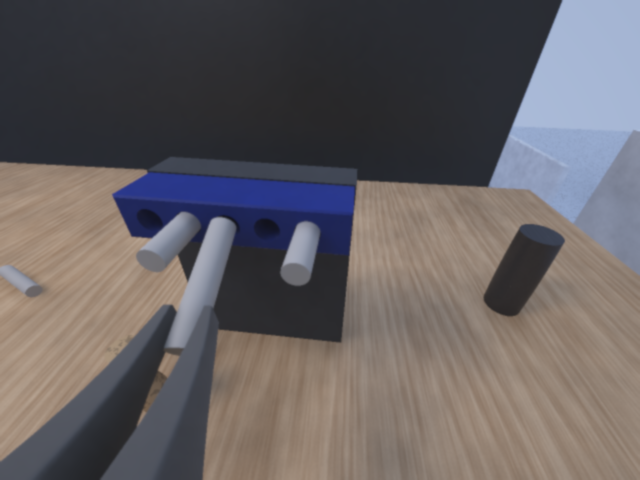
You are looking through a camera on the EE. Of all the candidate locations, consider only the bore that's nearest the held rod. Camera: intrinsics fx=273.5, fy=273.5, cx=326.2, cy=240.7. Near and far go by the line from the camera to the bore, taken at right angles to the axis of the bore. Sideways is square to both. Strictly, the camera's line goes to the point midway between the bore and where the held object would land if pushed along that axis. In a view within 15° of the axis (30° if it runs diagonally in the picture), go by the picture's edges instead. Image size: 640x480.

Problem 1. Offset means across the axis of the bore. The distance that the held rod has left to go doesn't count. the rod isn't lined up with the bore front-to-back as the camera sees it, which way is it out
forward, toward the camera
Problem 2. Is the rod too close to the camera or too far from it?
Too close
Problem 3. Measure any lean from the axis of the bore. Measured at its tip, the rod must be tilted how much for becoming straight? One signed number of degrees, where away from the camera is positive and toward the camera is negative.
+11.0°
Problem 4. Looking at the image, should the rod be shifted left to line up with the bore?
No
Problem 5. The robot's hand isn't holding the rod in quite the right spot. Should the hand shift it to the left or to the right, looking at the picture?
It should shift it to the right.
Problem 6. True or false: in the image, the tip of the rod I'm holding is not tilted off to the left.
False
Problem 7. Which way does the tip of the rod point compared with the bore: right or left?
Left
